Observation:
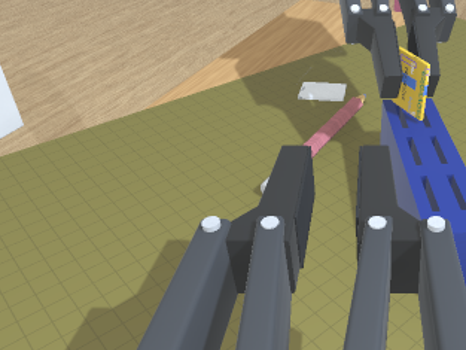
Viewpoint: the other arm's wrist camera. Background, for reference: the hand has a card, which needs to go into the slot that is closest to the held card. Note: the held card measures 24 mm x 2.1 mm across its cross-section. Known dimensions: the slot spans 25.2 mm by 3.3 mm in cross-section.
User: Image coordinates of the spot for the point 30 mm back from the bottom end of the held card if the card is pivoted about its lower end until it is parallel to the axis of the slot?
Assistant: (411, 58)
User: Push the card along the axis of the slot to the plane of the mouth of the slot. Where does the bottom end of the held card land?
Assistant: (406, 114)
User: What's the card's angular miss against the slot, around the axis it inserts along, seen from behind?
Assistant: 28 degrees counterclockwise
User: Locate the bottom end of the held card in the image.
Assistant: (407, 110)
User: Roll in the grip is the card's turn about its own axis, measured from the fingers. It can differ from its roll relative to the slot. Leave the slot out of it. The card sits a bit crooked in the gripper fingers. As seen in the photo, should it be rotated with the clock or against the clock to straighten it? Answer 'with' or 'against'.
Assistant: with
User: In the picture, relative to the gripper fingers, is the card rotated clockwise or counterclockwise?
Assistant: It's rotated counterclockwise.
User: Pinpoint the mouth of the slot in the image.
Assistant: (401, 116)
